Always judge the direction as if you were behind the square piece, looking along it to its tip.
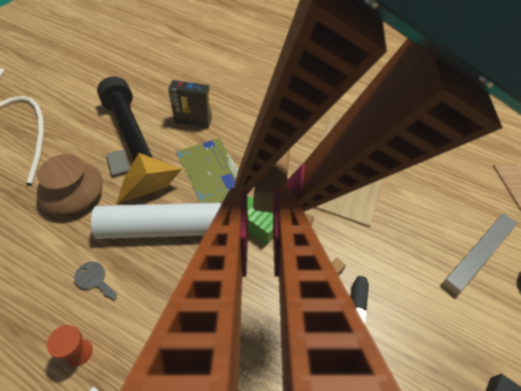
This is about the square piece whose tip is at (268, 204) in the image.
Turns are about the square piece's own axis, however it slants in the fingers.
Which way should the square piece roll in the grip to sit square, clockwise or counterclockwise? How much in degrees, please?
counterclockwise, 26°

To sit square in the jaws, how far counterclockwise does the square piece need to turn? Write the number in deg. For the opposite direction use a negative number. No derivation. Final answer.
26
